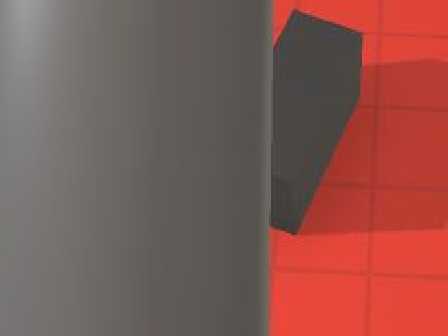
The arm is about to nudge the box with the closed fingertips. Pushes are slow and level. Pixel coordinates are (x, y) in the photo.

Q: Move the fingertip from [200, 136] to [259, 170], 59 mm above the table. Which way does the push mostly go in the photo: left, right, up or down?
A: right

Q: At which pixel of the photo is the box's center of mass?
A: [294, 122]

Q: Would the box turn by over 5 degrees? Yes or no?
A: Yes
